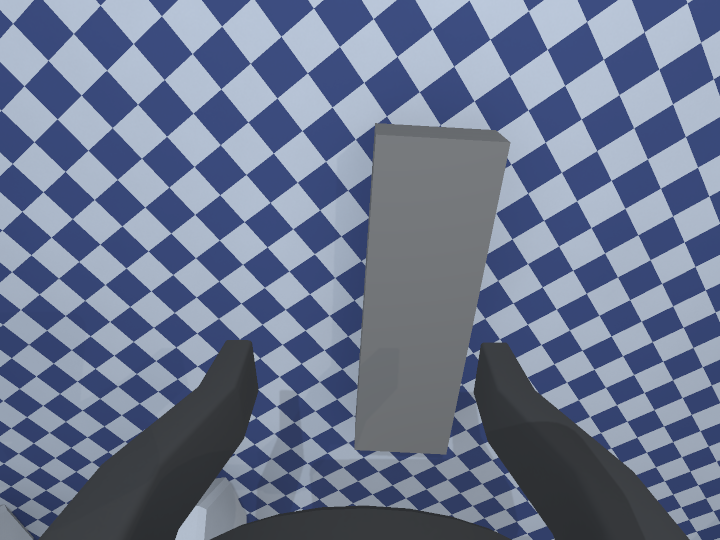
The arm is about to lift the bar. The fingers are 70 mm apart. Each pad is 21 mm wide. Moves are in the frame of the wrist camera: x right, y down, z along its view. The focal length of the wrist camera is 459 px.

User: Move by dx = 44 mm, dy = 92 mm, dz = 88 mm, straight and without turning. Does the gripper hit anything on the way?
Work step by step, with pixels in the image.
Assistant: Path of the gripper's tip: (365, 368) to (450, 511)
Height above the table: 62 mm to 27 mm
Nothing is in the way.
Answer: No
